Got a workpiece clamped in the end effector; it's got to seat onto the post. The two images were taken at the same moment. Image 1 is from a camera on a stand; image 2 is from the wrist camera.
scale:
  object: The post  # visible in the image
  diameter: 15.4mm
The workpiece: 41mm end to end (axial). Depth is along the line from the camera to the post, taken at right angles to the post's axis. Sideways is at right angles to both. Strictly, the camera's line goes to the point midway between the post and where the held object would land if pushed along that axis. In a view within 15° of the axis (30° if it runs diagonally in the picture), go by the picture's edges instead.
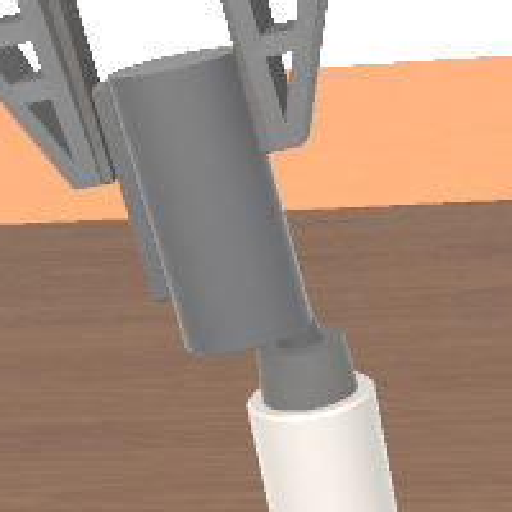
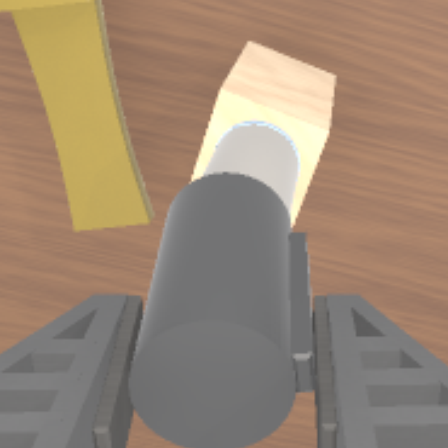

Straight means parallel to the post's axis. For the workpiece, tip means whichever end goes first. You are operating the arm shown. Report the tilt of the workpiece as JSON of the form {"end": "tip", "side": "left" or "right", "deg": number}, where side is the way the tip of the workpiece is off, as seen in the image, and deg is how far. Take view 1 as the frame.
{"end": "tip", "side": "right", "deg": 4}
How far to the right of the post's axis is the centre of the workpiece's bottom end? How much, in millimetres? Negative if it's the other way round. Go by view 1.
-7
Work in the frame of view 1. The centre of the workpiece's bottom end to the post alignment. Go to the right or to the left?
Right
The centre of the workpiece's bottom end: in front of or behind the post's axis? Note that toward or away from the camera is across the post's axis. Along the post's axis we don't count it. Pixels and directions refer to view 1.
In front
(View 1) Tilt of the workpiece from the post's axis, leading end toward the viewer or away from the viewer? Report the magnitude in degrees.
Toward, 6°
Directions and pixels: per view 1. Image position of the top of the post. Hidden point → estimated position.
(292, 304)
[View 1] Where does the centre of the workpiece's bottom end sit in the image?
(250, 335)
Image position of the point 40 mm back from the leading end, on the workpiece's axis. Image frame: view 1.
(174, 65)
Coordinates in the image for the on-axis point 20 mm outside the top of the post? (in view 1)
(268, 179)
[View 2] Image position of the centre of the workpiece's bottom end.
(229, 228)
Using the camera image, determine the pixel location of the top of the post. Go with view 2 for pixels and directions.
(206, 312)
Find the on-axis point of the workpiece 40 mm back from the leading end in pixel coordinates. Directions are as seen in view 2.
(213, 386)
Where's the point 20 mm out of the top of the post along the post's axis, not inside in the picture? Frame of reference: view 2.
(184, 377)
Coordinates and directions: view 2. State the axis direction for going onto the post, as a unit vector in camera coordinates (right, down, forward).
[-0.03, -0.47, 0.88]
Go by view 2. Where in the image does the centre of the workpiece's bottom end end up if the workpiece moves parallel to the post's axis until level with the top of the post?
(230, 225)
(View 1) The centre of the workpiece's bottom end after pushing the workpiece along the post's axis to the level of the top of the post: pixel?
(251, 342)
